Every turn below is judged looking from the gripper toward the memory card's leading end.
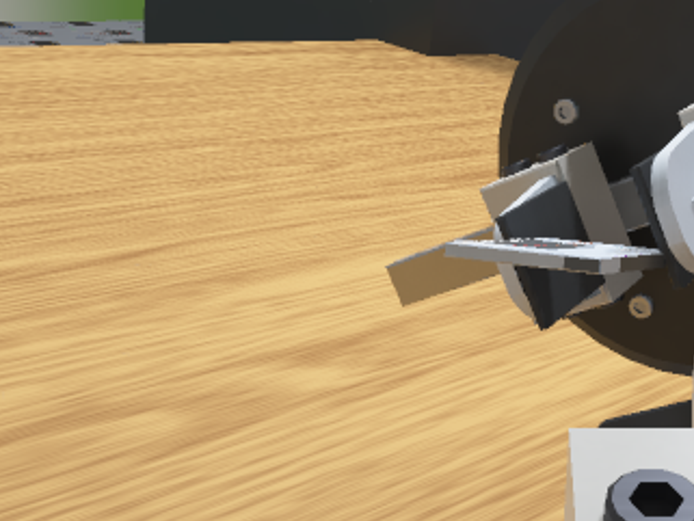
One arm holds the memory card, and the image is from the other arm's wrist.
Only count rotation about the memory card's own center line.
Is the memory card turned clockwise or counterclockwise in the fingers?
Counterclockwise
